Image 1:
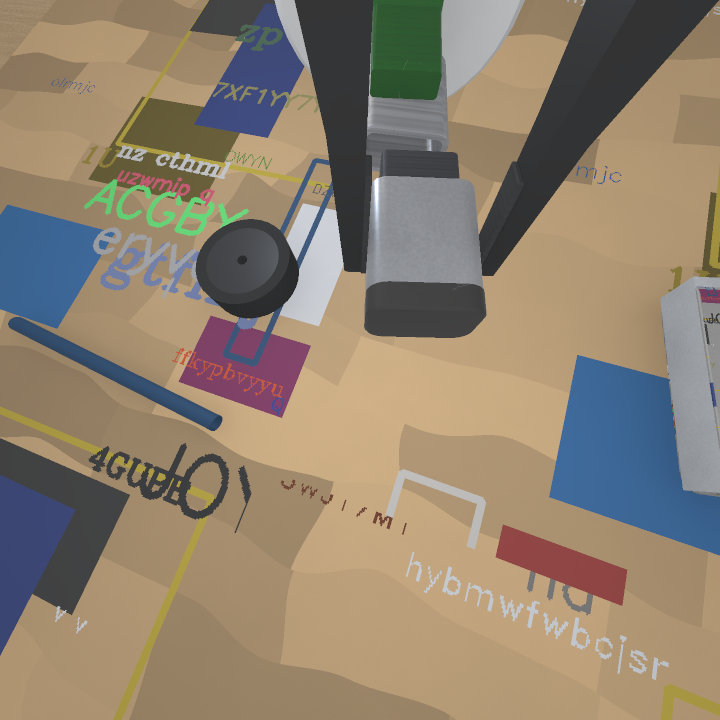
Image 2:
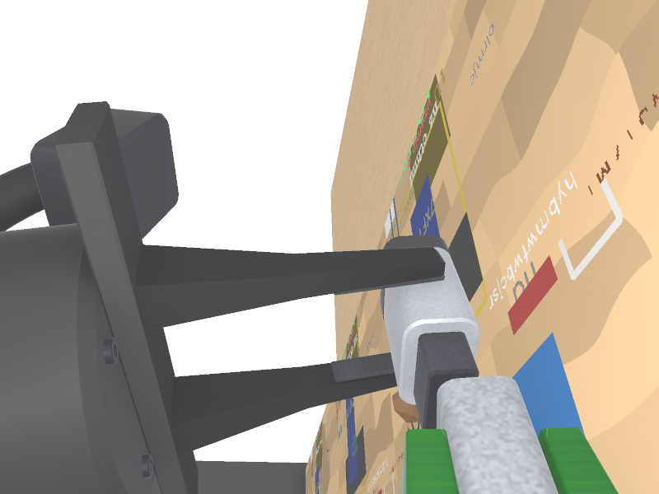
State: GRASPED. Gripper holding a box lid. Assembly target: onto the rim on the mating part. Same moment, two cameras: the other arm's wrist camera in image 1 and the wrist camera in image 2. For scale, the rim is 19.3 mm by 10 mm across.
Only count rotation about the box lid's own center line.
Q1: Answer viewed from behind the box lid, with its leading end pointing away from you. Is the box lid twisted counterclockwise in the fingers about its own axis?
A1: yes
